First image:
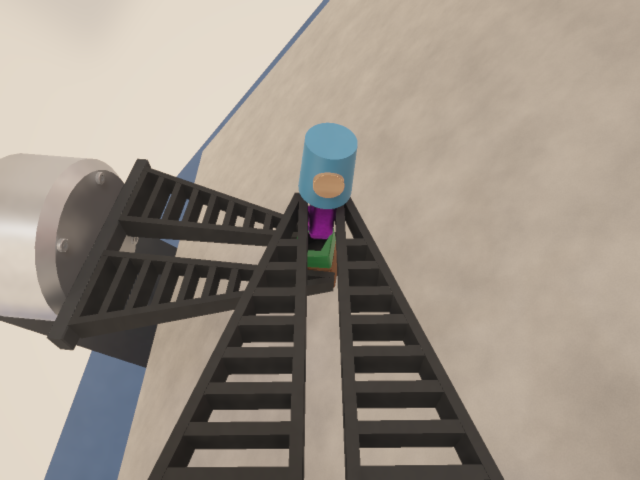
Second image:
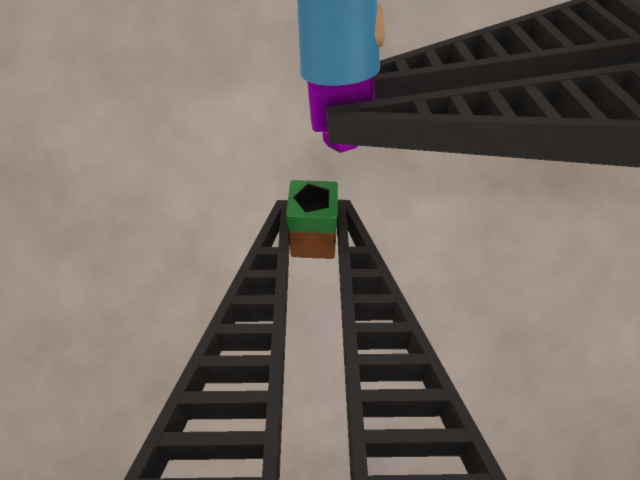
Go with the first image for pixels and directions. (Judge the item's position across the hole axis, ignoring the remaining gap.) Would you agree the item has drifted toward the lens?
Yes
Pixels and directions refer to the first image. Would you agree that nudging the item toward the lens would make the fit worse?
Yes
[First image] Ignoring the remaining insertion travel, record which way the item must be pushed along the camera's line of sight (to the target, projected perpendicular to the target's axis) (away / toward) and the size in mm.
Away, 9.4 mm
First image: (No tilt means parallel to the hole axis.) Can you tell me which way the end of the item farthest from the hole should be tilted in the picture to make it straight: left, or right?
Left
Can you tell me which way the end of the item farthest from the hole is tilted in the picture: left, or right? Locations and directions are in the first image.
Right
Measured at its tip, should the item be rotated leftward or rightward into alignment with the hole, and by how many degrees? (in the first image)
Rightward, 13°
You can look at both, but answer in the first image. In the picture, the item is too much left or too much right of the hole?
Too much right
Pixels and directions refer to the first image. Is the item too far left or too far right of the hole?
right
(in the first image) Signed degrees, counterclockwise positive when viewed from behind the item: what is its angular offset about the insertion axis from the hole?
+9
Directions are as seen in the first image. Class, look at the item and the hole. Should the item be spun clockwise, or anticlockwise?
clockwise
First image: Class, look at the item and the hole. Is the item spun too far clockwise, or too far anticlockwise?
anticlockwise
